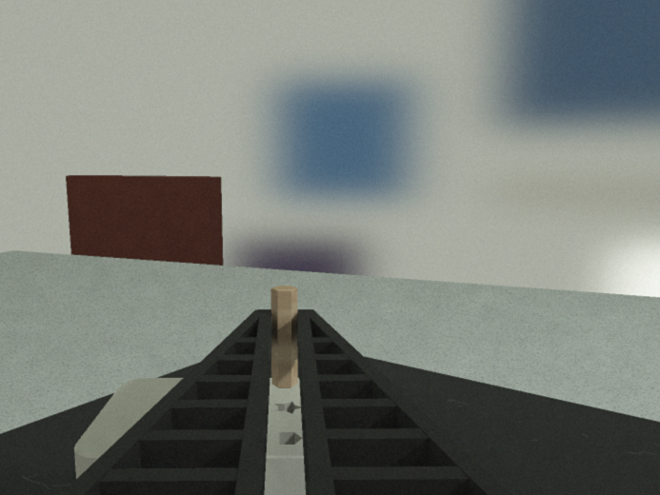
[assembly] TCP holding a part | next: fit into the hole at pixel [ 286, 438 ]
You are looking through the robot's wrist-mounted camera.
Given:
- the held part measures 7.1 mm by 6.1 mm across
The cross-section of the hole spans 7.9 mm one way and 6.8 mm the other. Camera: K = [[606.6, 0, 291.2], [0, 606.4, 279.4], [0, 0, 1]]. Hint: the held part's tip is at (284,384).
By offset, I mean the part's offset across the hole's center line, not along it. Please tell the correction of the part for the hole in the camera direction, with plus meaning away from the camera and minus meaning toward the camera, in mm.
-13.8 mm

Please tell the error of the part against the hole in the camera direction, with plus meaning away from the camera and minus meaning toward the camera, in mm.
+13.8 mm

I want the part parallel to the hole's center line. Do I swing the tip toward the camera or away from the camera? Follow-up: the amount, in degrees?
0.2° toward

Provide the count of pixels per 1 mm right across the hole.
3.9

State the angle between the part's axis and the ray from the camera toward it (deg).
68.9

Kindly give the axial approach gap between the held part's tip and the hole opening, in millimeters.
9.2

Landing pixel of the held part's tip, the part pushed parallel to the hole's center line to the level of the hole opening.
(284,415)
